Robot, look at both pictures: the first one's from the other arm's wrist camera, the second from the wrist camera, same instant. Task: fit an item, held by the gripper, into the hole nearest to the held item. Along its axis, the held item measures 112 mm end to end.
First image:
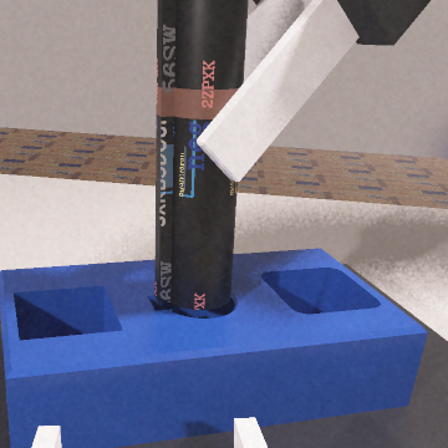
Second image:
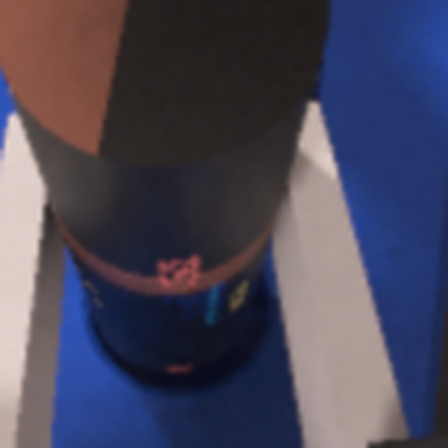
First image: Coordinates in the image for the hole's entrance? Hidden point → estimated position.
(198, 299)

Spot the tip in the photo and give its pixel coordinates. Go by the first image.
(198, 295)

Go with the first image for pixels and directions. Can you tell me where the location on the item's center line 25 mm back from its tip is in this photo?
(200, 230)

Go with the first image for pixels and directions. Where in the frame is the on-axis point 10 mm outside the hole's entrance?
(200, 274)

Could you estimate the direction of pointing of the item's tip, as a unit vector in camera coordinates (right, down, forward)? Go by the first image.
[0.00, 0.93, 0.38]

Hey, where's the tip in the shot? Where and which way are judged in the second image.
(171, 294)

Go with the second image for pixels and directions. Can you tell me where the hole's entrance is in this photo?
(178, 302)

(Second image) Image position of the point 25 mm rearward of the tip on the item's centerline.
(169, 260)

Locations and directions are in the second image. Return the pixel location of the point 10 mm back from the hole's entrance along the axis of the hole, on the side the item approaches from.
(174, 291)

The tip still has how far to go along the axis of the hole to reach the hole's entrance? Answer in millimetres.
2.0 mm

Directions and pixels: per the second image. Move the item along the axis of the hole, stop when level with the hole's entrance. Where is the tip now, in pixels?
(172, 296)

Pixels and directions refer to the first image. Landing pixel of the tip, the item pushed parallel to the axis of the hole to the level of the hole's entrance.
(197, 300)

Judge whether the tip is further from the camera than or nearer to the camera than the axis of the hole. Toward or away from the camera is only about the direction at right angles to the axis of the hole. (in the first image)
nearer

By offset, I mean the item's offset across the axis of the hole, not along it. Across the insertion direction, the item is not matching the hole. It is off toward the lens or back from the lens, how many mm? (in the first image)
Toward the lens, 1.3 mm.

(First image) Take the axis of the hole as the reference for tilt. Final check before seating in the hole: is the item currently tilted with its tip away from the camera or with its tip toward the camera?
It is tilted with its tip 2° toward the camera.

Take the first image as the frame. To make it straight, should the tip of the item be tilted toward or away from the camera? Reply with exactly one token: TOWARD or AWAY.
AWAY

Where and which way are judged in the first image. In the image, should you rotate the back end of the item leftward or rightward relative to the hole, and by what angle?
Rightward, 2°

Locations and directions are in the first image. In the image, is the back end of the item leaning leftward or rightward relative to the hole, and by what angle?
Leftward, 2°
